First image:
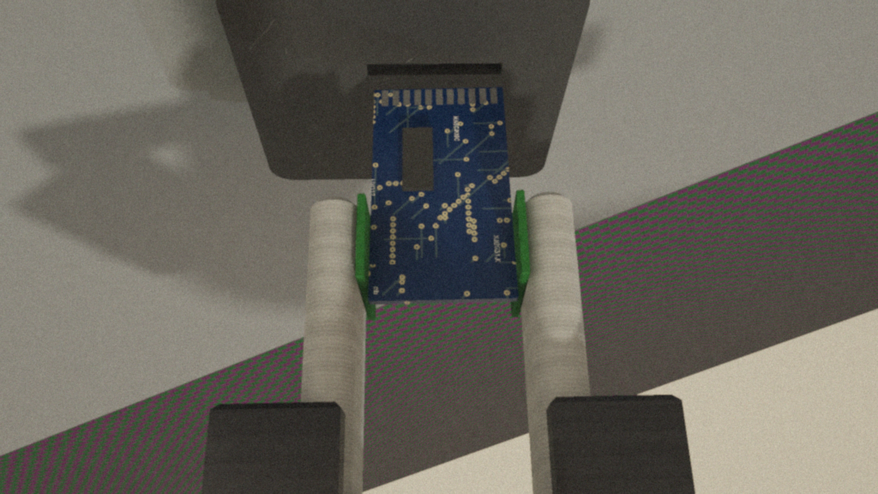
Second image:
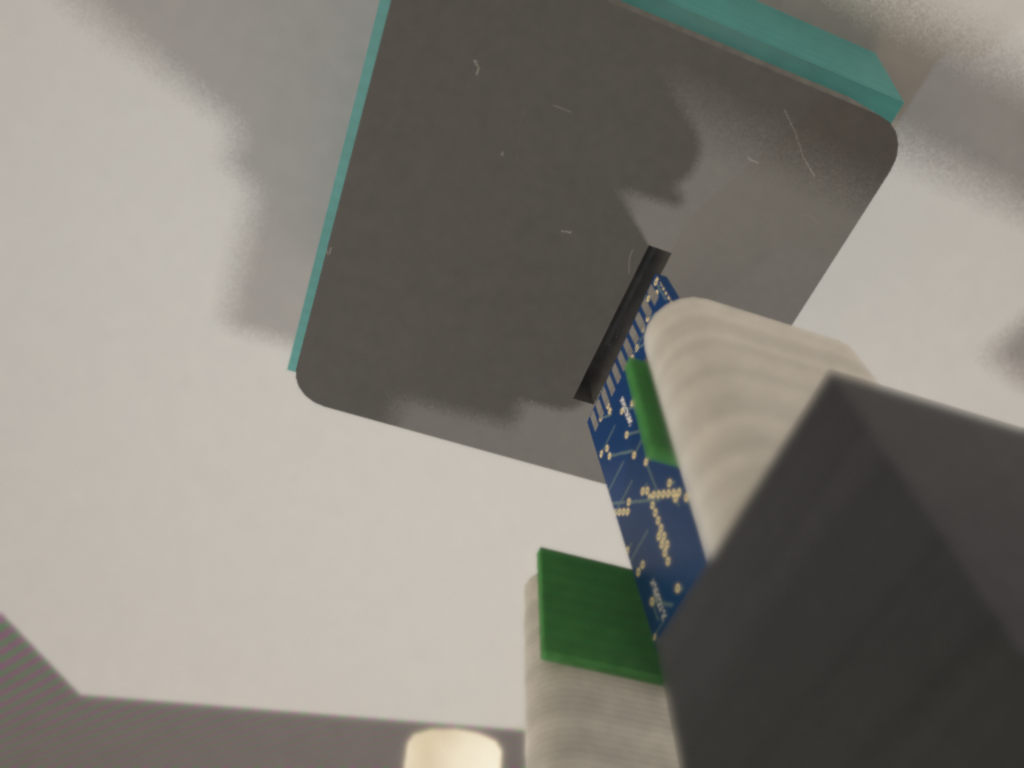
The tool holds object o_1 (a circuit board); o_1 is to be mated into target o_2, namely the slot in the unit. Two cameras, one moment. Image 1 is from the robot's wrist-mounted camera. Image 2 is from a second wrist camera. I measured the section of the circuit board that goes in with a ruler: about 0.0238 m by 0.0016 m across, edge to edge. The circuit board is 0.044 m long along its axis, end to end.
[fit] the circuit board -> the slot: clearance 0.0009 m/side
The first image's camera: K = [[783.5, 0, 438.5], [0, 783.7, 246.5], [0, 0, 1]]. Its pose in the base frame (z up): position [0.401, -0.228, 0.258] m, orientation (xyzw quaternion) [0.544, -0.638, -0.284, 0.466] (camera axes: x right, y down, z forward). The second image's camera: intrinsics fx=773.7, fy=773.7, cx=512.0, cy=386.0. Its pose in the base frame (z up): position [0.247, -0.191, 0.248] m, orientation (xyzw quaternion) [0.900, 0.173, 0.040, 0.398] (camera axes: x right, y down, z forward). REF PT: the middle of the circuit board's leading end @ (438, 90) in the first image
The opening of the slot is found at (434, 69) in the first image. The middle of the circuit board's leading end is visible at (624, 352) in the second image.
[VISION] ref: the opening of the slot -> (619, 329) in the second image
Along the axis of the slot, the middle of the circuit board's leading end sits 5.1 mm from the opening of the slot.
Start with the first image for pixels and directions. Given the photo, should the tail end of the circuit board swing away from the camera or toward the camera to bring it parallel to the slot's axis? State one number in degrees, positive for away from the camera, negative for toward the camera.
4
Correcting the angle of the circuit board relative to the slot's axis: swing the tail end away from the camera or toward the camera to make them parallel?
Away
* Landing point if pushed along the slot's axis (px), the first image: (437, 68)
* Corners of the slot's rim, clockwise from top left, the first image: (366, 64), (502, 63), (500, 74), (367, 75)
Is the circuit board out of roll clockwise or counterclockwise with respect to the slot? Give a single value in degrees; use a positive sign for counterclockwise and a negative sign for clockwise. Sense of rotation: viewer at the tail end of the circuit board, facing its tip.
2
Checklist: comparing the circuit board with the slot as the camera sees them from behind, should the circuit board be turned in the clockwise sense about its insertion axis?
Yes
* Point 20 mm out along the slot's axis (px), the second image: (643, 412)
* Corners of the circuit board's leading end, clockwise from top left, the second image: (654, 272), (666, 275), (597, 423), (586, 421)
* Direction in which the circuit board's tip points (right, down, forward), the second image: [-0.10, -0.56, 0.83]
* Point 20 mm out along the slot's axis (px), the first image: (437, 159)
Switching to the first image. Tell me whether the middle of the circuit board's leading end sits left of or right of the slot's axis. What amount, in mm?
0.6 mm right
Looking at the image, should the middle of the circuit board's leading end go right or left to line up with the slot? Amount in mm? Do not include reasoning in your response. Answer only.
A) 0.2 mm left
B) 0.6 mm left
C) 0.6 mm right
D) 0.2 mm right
B
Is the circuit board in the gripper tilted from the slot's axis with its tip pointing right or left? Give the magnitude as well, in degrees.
1° right
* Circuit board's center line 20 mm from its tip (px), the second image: (663, 445)
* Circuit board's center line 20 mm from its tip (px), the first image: (440, 179)
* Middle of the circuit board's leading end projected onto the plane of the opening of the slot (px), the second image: (619, 333)
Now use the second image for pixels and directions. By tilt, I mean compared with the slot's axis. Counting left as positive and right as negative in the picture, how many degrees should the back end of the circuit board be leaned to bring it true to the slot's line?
4°
